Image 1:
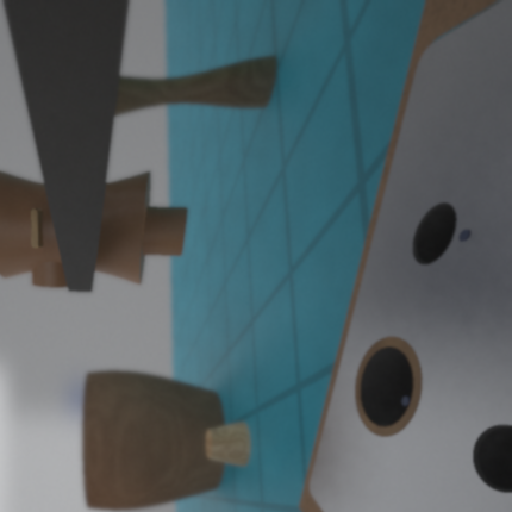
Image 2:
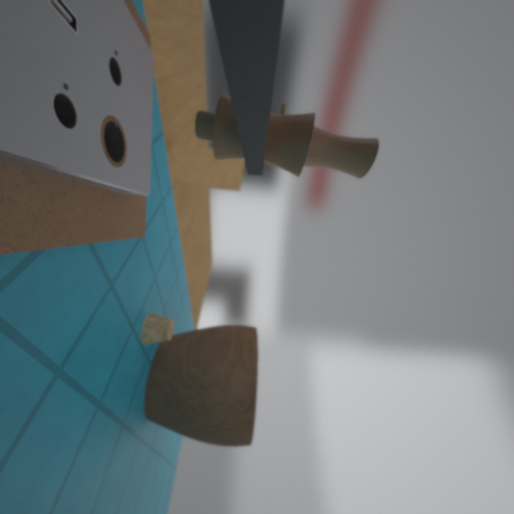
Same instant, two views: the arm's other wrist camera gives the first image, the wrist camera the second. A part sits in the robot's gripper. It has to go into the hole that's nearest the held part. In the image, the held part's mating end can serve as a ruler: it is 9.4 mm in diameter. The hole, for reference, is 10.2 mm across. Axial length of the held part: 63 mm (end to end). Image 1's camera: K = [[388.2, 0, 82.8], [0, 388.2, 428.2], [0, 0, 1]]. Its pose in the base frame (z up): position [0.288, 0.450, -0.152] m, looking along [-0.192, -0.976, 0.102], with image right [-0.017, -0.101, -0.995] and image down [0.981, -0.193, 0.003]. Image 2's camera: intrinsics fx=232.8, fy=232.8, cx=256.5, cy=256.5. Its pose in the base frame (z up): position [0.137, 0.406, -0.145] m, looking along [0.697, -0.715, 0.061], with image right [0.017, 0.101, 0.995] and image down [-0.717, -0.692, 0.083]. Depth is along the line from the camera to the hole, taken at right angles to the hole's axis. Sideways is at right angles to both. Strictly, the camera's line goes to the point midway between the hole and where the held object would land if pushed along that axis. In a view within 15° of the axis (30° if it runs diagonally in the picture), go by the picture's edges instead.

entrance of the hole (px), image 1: [433, 234]
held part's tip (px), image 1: [184, 232]
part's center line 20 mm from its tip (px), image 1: [91, 229]
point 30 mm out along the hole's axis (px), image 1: [276, 242]
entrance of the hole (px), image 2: [65, 111]
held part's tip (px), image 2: [198, 124]
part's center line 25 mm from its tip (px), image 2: [265, 138]
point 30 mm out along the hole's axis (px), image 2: [149, 121]
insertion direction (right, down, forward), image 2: [-0.99, -0.08, -0.06]
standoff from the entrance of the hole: 49 mm
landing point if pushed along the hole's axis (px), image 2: [59, 108]
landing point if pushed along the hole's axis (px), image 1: [437, 218]
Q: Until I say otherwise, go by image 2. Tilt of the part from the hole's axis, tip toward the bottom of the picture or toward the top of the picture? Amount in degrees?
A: 5 deg up
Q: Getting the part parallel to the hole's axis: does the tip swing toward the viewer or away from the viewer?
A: toward
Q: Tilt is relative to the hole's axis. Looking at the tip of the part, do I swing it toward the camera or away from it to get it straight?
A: Toward
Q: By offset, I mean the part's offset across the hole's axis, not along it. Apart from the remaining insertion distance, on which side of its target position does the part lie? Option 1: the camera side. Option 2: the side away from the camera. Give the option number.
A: 1
